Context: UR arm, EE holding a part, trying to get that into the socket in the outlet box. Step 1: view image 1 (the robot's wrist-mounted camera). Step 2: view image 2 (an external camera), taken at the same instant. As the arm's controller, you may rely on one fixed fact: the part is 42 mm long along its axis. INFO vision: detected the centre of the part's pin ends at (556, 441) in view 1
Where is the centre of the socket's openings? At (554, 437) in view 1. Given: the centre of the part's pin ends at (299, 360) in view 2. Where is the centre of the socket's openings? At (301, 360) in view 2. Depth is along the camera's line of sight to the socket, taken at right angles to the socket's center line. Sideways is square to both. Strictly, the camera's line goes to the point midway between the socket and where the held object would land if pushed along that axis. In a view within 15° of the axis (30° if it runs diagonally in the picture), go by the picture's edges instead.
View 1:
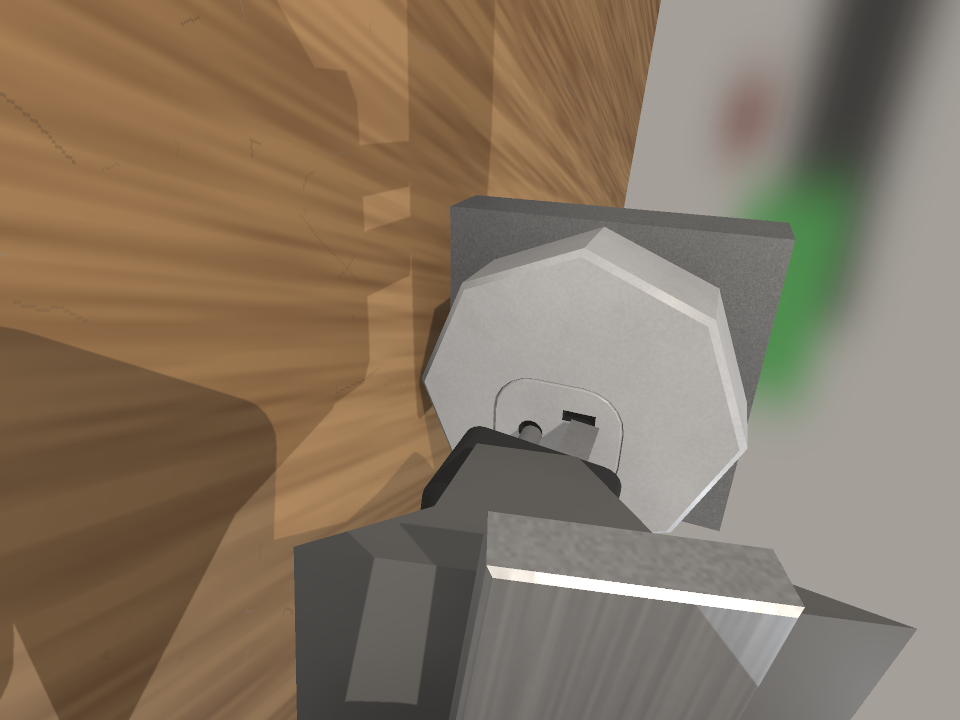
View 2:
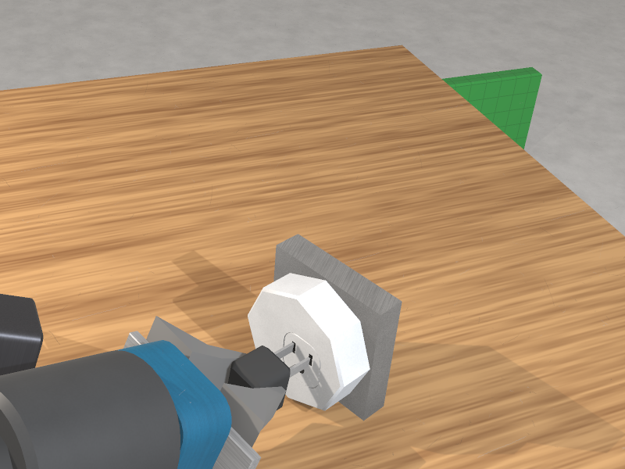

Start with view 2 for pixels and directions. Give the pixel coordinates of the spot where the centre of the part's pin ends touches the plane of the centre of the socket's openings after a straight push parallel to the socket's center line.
(301, 359)
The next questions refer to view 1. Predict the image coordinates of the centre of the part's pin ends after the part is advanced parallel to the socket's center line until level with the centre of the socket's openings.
(558, 437)
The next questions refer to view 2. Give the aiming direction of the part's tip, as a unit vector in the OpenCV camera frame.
[0.71, -0.34, 0.62]
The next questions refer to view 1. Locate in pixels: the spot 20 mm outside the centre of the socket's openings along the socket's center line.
(527, 487)
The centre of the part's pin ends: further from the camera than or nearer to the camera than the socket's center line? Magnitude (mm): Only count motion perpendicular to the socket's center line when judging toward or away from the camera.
0 mm
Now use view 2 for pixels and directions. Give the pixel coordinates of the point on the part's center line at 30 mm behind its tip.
(257, 385)
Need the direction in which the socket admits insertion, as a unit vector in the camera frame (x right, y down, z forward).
[0.70, -0.37, 0.61]
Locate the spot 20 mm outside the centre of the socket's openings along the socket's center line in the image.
(274, 377)
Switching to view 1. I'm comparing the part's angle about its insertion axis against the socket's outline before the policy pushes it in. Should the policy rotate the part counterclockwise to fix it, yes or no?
Yes.
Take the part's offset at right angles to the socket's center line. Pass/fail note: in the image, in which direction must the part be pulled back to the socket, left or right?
Left
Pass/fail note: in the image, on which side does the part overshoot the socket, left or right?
Right
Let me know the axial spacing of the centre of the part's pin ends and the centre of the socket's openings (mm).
2 mm
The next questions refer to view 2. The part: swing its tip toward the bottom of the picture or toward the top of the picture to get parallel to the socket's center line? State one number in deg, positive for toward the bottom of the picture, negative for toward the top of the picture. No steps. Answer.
-1
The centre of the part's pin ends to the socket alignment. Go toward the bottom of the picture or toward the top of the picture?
Down
